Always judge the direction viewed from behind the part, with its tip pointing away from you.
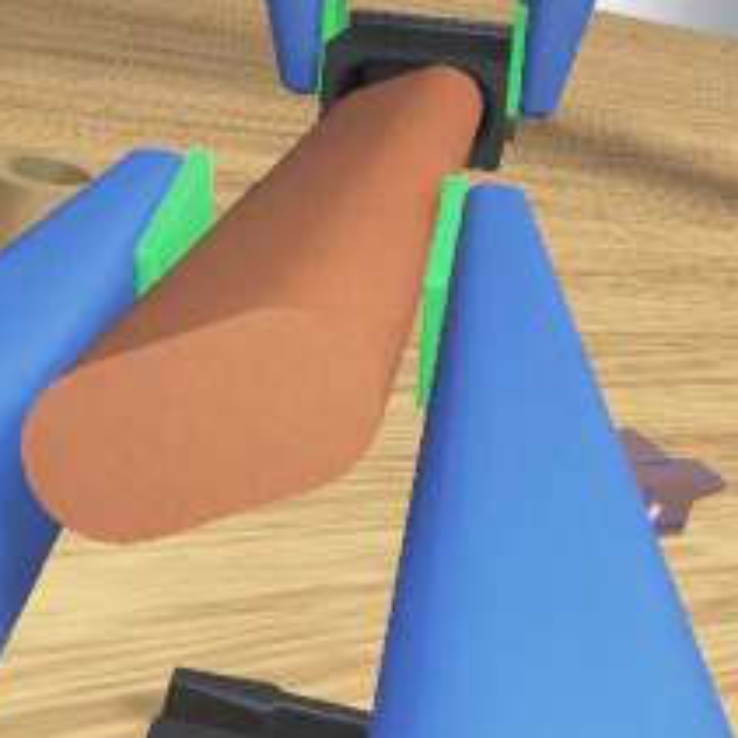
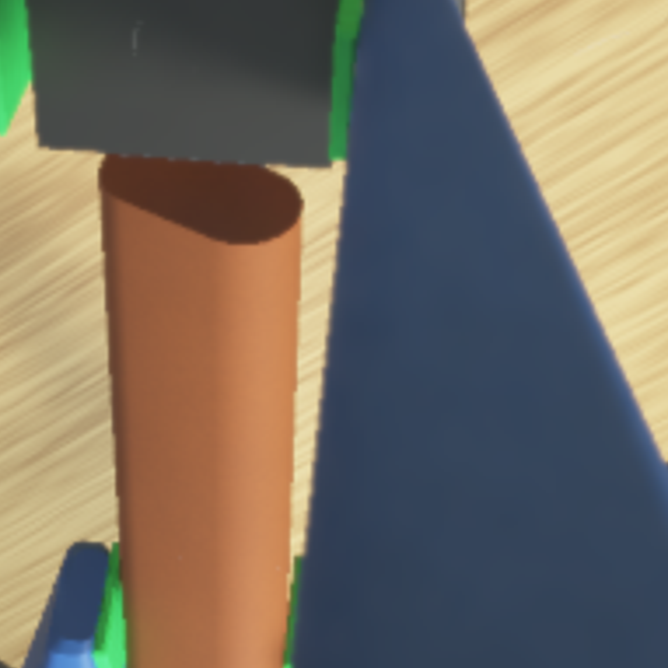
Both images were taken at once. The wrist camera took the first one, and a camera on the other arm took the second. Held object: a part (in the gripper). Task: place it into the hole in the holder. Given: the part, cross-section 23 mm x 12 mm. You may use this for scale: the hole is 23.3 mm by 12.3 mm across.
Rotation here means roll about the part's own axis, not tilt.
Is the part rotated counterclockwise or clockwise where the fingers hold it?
counterclockwise
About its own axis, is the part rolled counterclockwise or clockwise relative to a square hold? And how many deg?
25° counterclockwise
